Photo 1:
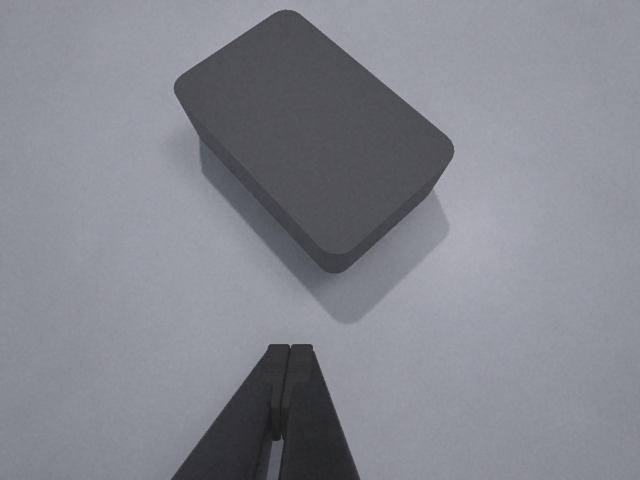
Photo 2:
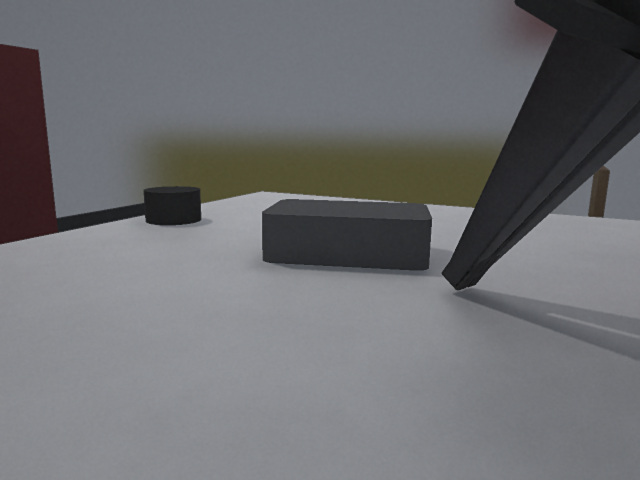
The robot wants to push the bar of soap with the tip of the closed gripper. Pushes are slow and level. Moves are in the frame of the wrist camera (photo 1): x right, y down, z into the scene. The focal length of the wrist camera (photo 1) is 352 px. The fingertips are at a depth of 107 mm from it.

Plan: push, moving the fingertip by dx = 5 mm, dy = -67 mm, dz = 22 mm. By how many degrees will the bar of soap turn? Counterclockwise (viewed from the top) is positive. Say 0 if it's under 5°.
21
